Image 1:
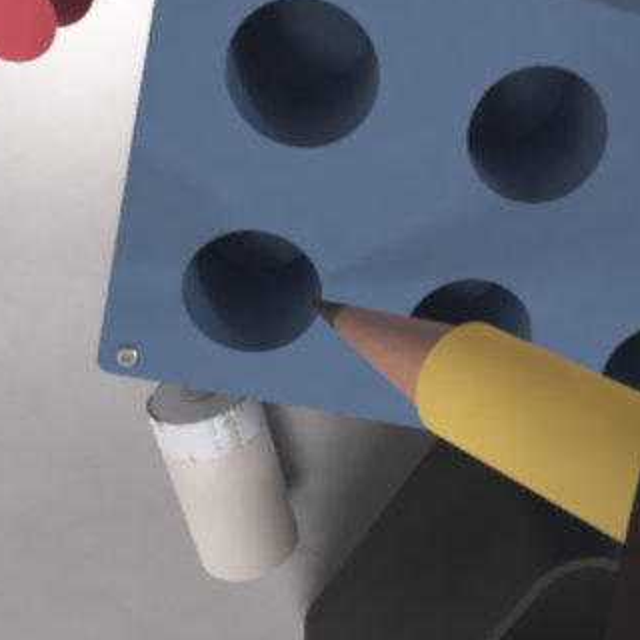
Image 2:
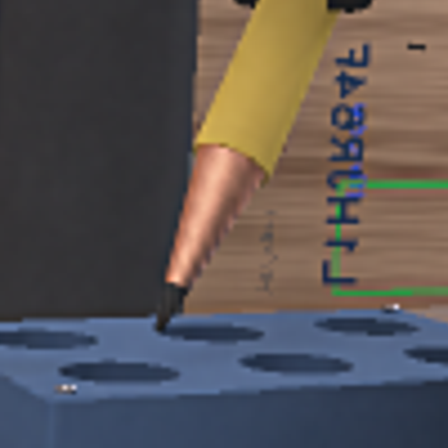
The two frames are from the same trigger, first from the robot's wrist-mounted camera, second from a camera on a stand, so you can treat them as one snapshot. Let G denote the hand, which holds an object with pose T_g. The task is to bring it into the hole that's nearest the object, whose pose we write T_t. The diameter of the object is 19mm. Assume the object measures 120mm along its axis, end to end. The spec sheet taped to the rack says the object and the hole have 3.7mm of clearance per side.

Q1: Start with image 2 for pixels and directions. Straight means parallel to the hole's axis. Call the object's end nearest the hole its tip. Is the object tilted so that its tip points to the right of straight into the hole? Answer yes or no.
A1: no
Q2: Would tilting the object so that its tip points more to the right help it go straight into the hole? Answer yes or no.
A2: yes
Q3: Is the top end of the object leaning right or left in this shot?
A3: Right.
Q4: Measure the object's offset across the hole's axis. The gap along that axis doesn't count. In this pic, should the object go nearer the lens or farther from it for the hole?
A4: Nearer
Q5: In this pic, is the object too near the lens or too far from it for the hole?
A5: Too far
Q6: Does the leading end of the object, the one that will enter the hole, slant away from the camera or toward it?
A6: toward
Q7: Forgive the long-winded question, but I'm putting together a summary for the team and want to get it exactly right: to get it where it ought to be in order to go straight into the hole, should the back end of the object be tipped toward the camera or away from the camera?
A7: Toward
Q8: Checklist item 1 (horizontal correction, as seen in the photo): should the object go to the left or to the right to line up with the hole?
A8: Left
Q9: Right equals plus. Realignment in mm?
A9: -7.9 mm
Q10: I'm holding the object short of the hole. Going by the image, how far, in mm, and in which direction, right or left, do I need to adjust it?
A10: 7.9 mm, left
